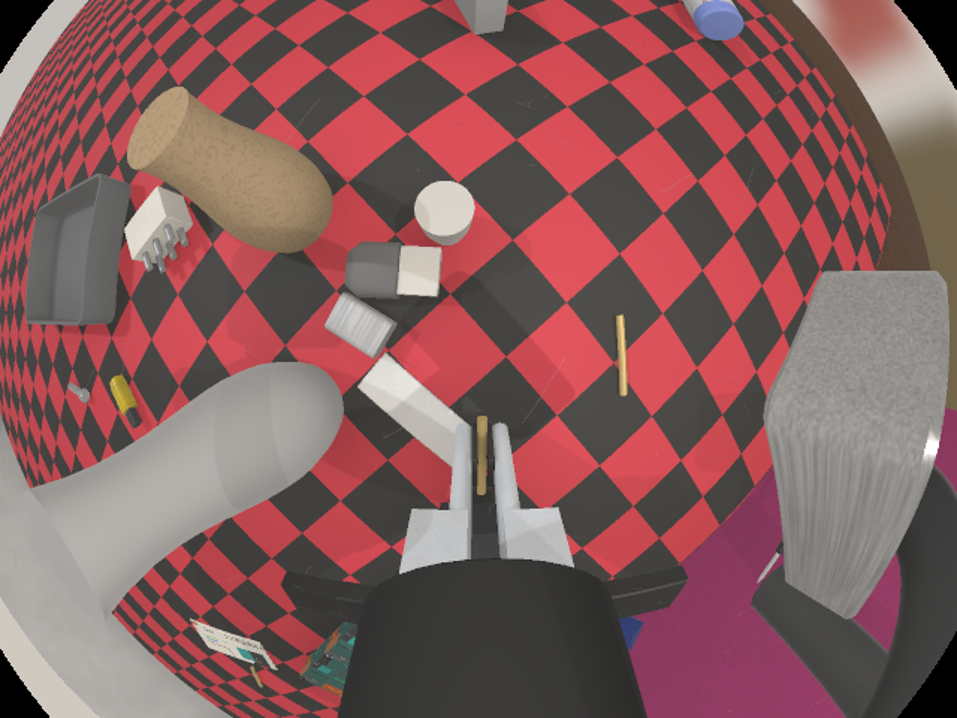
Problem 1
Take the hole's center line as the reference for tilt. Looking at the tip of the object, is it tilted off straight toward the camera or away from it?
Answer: Away
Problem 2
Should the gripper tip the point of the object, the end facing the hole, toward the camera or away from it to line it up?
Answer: Toward the camera
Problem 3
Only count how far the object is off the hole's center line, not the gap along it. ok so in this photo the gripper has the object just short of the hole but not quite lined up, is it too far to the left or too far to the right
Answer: too far to the left
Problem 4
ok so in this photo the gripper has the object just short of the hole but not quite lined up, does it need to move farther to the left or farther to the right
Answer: farther to the right
